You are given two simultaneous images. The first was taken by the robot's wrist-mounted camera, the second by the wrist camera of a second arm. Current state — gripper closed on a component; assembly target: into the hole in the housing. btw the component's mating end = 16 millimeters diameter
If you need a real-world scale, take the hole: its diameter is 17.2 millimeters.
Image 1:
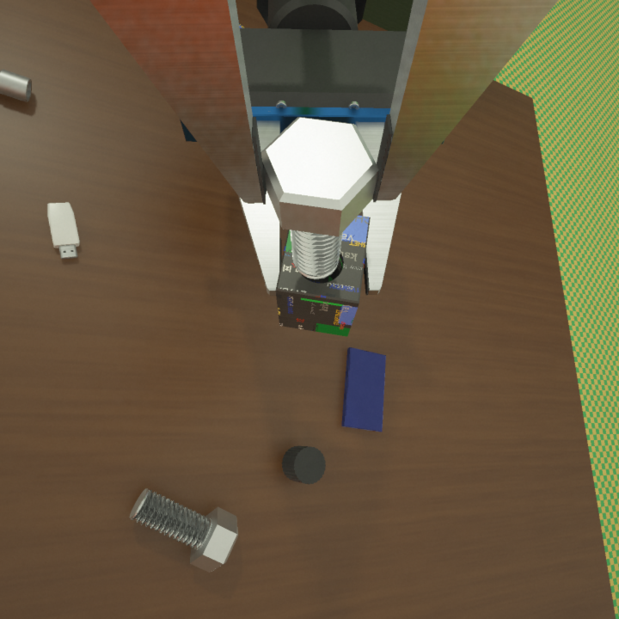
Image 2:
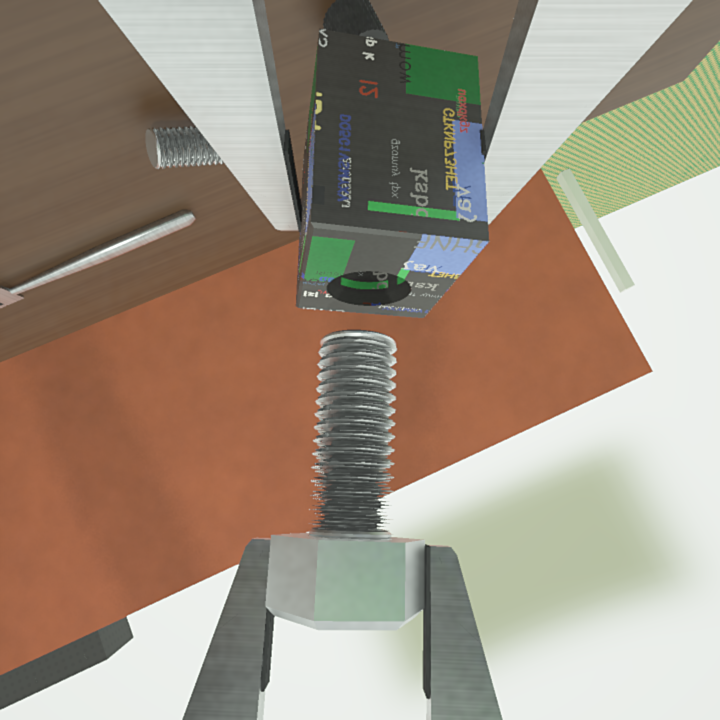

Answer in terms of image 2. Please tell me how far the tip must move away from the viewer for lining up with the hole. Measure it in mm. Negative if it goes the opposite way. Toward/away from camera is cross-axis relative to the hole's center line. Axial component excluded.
-4
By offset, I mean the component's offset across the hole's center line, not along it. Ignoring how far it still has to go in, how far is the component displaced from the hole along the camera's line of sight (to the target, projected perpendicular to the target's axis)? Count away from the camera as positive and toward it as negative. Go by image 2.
+4 mm
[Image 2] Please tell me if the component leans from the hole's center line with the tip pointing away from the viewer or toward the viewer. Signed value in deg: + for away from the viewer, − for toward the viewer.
0.1
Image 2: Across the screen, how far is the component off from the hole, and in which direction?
2 mm to the left
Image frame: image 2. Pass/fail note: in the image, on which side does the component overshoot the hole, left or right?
Left
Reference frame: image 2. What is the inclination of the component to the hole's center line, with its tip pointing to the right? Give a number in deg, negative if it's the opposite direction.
1.4
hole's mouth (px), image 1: (320, 261)
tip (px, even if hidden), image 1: (315, 259)
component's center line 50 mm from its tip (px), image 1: (318, 161)
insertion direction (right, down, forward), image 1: [-0.03, 0.36, 0.93]
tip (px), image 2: (358, 341)
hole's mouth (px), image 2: (368, 289)
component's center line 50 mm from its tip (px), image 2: (347, 608)
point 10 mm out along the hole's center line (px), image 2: (368, 336)
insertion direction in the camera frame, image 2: [0.01, -0.96, 0.28]
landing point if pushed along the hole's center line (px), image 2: (358, 297)
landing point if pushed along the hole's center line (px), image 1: (314, 271)
